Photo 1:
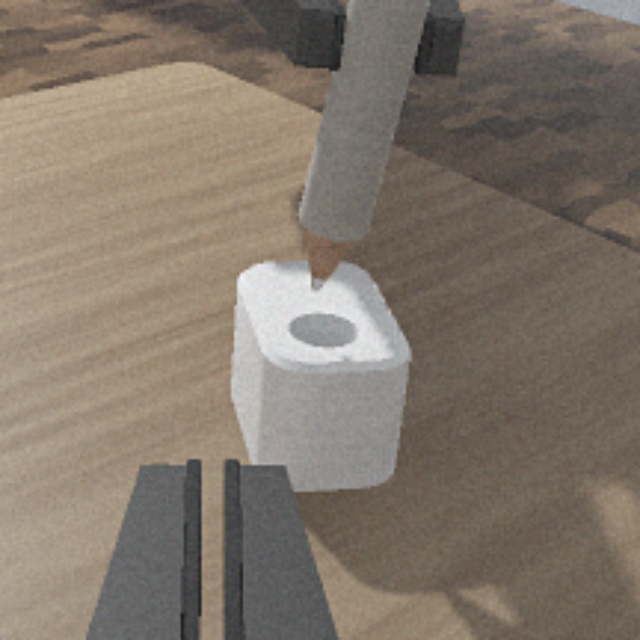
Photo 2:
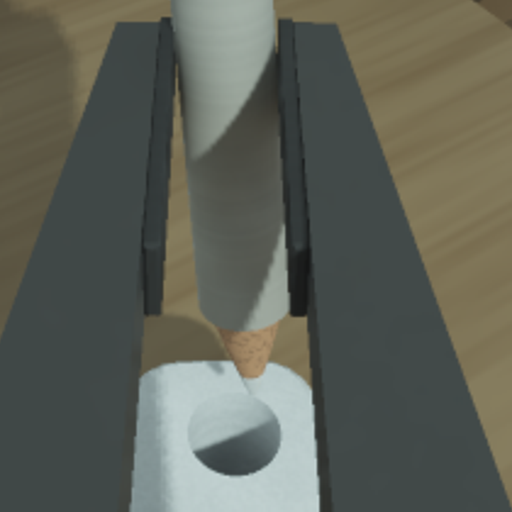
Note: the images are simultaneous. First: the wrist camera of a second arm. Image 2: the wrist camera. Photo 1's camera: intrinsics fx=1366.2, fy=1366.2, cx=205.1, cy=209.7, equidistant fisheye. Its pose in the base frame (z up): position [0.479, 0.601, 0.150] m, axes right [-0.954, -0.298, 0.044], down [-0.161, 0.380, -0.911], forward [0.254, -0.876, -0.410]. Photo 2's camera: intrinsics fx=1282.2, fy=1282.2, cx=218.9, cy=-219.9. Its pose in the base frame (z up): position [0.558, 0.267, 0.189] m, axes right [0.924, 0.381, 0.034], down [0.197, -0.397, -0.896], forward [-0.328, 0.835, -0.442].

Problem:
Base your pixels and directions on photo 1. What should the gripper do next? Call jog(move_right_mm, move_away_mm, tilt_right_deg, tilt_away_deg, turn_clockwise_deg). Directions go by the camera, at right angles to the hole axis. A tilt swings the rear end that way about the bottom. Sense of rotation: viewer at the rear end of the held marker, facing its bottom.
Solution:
jog(2.2, 0.5, -8, 8, 0)
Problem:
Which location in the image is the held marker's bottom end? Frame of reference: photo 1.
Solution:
(315, 290)
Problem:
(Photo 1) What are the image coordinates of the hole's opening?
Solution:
(323, 330)
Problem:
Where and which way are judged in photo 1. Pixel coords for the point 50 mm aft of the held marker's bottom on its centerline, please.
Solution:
(377, 47)
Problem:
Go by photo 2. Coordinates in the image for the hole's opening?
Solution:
(234, 432)
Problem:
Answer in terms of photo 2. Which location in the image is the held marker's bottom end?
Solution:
(253, 391)
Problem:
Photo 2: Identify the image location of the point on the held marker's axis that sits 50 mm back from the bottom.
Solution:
(227, 68)
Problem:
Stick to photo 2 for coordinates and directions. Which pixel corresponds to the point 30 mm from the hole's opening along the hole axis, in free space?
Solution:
(243, 277)
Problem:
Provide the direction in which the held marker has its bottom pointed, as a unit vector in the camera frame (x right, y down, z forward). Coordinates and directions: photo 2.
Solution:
[0.07, 0.95, 0.29]
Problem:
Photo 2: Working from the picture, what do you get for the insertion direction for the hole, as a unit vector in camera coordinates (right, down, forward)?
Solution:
[-0.03, 0.90, 0.44]
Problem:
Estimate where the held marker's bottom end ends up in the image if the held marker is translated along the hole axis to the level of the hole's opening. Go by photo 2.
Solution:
(250, 432)
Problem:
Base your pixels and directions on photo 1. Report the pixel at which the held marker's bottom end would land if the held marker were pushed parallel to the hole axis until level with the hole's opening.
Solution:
(311, 330)
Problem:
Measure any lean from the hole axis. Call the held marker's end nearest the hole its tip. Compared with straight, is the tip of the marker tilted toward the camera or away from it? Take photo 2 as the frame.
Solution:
The tip is tilted 9° toward the camera.
